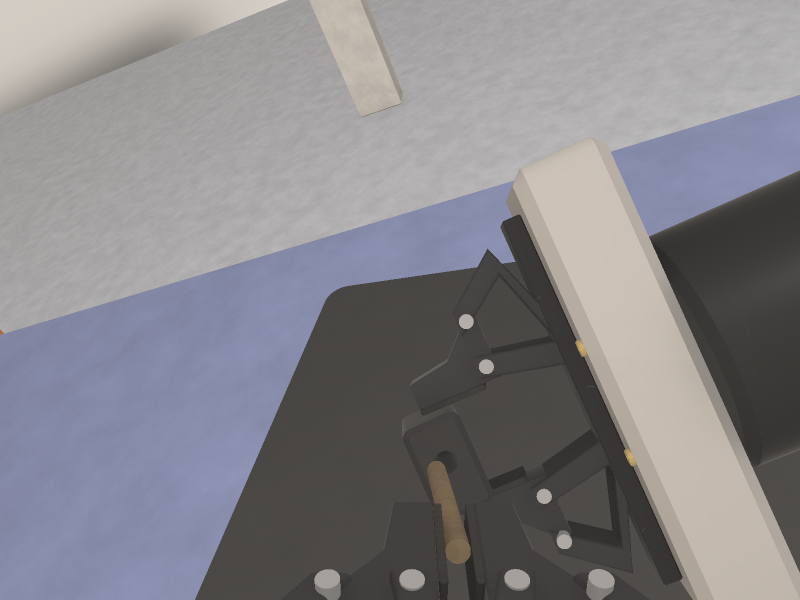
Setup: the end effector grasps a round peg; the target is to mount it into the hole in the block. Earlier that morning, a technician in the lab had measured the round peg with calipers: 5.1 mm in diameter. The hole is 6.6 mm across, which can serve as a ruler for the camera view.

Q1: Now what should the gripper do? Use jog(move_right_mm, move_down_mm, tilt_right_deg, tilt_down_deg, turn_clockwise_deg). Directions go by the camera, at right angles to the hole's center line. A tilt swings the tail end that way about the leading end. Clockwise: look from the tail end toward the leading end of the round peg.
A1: jog(3.6, 0.9, -1, -4, 0)
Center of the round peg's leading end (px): [436, 470]
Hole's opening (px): [445, 462]
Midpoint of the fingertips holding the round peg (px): [451, 524]
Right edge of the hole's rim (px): [457, 462]
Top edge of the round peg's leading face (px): [436, 460]
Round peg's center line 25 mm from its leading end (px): [444, 501]
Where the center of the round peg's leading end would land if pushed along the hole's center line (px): [433, 459]
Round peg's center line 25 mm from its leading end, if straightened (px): [443, 494]
